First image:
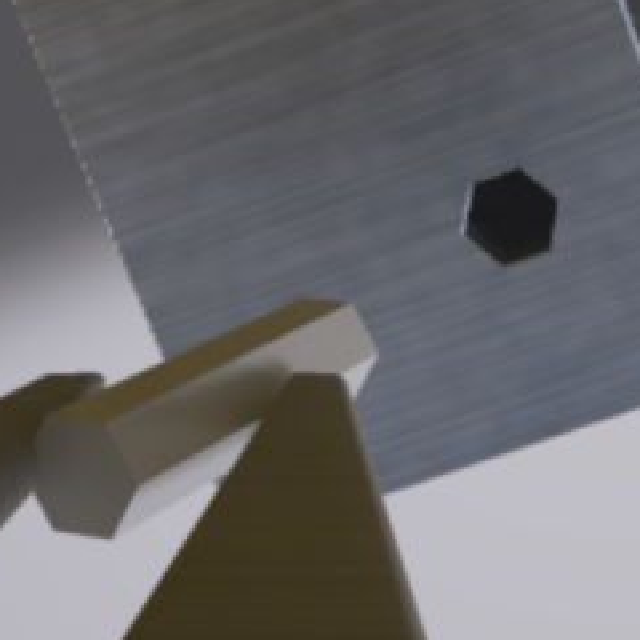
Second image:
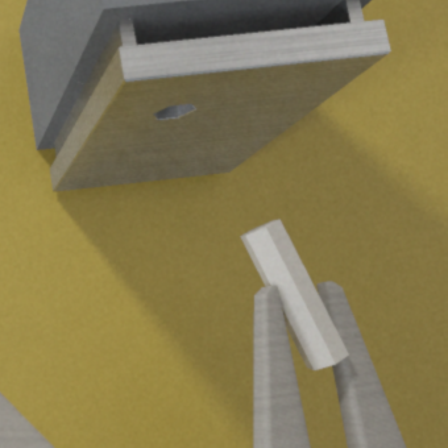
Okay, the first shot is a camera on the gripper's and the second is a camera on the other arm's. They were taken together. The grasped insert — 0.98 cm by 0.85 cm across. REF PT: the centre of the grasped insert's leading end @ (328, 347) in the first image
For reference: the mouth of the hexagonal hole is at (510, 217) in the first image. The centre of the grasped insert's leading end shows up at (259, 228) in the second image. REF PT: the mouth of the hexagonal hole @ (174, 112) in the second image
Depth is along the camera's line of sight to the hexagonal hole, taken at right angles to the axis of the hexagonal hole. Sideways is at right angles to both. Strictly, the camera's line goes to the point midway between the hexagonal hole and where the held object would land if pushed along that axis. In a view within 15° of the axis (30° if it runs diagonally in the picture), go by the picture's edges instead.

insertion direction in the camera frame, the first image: [0.00, -0.18, 0.98]
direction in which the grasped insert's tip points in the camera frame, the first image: [0.35, -0.18, 0.92]
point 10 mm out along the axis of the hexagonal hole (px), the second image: (181, 151)
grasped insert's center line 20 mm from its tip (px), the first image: (199, 415)
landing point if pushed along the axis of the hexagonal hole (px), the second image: (236, 105)
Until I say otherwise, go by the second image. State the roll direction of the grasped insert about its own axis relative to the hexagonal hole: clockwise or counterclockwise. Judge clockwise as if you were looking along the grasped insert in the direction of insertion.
clockwise
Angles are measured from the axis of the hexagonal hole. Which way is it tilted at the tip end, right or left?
left
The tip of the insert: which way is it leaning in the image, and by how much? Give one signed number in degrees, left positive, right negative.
15°
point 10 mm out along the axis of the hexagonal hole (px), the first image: (505, 237)
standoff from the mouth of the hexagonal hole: 30.7 mm
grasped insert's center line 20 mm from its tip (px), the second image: (298, 304)
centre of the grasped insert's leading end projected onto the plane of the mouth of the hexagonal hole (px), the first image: (374, 268)
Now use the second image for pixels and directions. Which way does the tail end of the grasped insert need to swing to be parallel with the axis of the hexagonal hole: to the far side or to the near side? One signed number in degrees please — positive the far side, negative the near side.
-14
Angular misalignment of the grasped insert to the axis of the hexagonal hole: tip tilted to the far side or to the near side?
near side
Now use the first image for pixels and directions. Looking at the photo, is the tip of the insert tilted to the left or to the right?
To the right.
